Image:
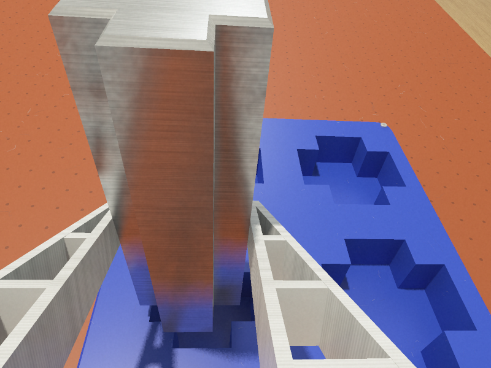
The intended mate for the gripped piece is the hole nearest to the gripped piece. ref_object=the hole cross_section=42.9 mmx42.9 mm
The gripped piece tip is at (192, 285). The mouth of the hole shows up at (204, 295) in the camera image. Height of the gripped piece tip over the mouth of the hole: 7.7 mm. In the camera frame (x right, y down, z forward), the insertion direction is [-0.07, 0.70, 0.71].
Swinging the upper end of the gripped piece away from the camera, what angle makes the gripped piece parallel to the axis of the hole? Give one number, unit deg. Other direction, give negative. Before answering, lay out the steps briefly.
Tip at (192, 285)
50 mm back along its center line: (185, 205)
If it were straight, that would be at (185, 204)
The difference has a component of 0.6 px towards the camera
At about 2.45 px/mm, that's 0.6 / 2.45 = 0.2 mm
Its upper end leans asin(0.2 / 50) = 0° that way
Final answer: 0

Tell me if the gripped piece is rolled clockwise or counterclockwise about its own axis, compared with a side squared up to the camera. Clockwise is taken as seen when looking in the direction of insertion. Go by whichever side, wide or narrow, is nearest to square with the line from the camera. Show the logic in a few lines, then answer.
Across its tip, its midline runs from (147, 285) to (236, 285)
Square to the camera, that would run from (146, 291) to (235, 280)
So it's rolled about 8° clockwise
Final answer: clockwise

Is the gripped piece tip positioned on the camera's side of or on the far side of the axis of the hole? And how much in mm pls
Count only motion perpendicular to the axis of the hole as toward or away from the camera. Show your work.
Tip at (192, 285), hole at (204, 295)
Gap along the axis ≈ 7.7 mm
Pushed straight in, it lands at (192, 294)
Its miss has a component of 1.8 px away from the camera
Scale that way ≈ 2.2 px/mm
Offset = 1.8 / 2.2 = 0.8 mm
Final answer: far side, 0.8 mm

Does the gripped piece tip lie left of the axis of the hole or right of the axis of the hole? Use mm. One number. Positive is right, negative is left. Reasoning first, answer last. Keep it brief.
Tip at (192, 285), hole at (204, 295)
Gap along the axis ≈ 7.7 mm
Pushed straight in, it lands at (192, 294)
Its miss has a component of 11.9 px left
Scale that way ≈ 2.4 px/mm
Offset = 11.9 / 2.4 = 5.0 mm
Final answer: -5.0
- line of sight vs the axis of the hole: 27°
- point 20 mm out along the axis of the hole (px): (204, 270)
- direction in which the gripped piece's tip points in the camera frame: [-0.07, 0.70, 0.71]
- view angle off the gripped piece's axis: 29°
